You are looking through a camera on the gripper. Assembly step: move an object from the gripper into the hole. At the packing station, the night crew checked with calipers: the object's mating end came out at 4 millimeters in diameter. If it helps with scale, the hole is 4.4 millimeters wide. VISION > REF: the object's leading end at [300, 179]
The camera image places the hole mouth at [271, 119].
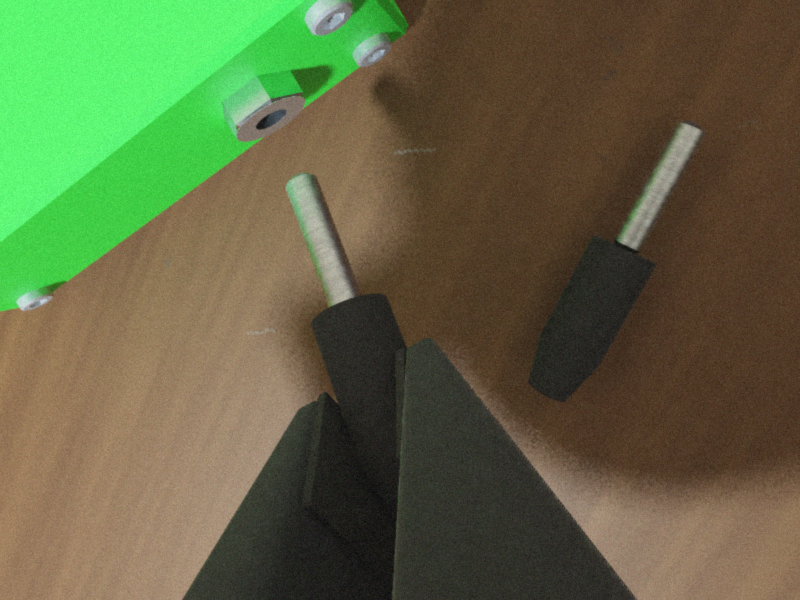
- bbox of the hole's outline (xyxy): [255, 109, 286, 129]
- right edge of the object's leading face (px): [310, 175]
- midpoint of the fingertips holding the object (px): [405, 422]
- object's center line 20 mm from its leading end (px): [355, 327]
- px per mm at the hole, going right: 8.0
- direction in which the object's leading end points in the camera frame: [-0.35, -0.89, 0.30]
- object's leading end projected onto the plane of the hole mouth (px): [263, 118]

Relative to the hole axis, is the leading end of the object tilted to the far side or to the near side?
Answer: far side

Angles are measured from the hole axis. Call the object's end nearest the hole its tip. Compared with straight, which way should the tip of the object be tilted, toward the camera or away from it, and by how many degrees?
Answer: Toward the camera, 17.5°

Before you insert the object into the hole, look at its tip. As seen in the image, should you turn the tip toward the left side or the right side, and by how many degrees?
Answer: The left side, 9.3 degrees

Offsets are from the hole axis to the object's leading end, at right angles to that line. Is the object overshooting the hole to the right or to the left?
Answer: left

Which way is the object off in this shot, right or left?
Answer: It's off to the left.

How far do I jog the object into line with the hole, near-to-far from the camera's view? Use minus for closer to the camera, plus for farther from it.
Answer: +1.8 mm

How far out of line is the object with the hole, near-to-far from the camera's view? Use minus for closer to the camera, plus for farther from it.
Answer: -1.8 mm
